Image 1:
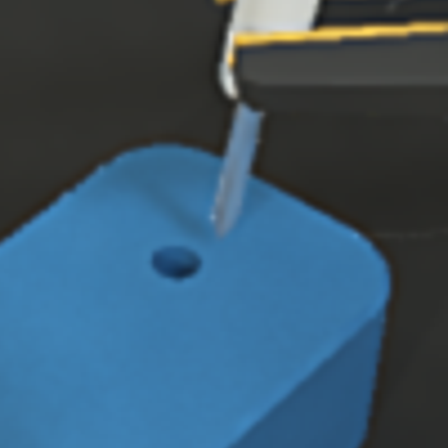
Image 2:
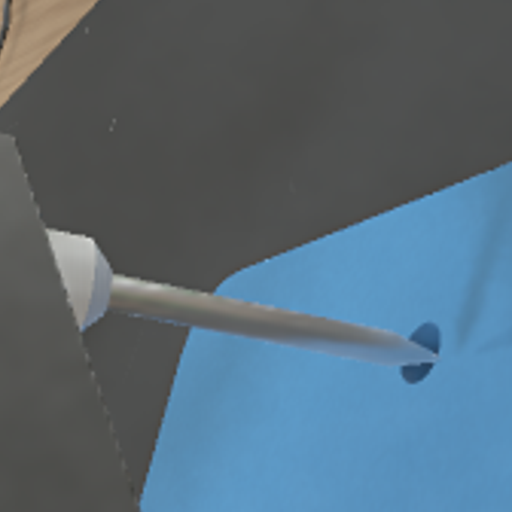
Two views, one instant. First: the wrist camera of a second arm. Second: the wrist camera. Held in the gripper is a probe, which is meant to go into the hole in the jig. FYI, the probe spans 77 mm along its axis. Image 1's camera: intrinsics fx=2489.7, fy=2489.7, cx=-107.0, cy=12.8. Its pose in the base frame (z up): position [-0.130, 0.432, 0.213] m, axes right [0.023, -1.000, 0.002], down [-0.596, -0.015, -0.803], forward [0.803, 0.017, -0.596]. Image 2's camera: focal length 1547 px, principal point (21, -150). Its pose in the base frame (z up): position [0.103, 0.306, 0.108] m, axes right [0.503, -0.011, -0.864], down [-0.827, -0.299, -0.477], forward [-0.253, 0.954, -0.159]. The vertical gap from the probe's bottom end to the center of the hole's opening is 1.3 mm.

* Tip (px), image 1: (219, 238)
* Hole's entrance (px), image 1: (176, 262)
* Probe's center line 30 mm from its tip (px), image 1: (262, 60)
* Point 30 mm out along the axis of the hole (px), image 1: (198, 23)
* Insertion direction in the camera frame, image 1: [0.00, 0.80, 0.60]
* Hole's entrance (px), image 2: (420, 352)
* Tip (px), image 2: (439, 358)
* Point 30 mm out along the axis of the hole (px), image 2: (88, 180)
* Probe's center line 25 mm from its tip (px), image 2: (115, 293)
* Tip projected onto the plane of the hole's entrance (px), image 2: (453, 366)
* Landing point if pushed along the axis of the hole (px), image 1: (218, 247)

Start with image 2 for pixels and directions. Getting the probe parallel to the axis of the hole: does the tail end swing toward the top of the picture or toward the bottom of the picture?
Up

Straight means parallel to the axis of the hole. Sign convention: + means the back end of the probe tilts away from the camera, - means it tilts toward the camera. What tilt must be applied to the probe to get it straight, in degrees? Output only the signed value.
-5

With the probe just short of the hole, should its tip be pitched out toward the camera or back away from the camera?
Back away from the camera

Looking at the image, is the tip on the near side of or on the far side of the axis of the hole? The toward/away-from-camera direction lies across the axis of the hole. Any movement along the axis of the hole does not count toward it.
Near side

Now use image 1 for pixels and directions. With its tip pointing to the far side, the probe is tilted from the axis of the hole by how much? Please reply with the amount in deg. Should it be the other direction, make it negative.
15

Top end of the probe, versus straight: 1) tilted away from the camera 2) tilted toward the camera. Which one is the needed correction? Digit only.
1
